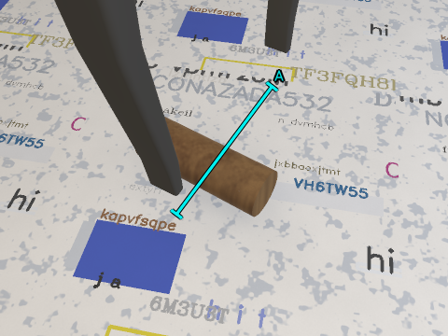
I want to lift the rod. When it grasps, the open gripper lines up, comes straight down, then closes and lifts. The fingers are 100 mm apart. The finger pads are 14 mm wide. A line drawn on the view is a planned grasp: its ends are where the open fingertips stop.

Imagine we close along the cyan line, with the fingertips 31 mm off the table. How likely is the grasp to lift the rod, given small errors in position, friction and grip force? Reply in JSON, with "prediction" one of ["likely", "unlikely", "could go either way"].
{"prediction": "unlikely"}
